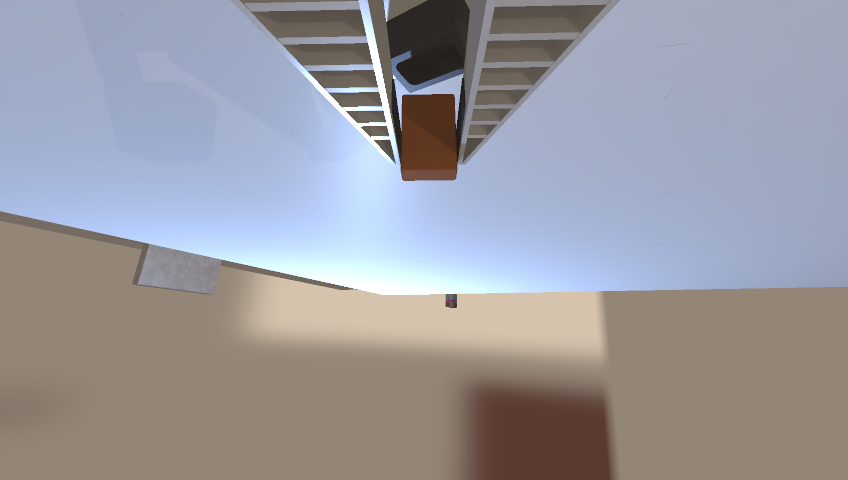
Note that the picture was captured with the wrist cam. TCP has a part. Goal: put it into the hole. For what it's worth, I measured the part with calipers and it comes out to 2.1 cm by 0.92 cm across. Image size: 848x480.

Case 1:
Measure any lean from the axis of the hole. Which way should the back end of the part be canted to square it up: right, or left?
It should be canted left.
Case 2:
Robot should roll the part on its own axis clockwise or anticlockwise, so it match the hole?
anticlockwise
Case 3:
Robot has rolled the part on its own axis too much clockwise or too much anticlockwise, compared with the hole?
clockwise
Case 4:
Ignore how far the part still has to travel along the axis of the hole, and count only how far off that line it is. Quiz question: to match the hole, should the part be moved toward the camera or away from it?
Toward it
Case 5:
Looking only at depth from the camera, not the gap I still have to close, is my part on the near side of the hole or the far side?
It's on the far side.
